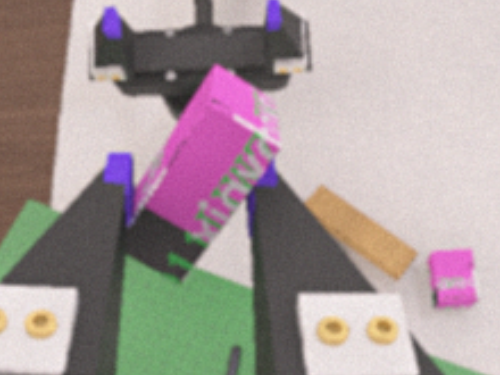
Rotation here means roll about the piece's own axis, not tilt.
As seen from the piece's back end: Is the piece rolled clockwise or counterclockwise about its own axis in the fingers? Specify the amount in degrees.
clockwise, 30 degrees
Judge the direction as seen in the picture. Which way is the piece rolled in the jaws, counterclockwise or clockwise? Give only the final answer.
clockwise
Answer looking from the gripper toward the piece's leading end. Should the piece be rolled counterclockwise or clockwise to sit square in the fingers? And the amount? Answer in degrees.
counterclockwise, 30 degrees
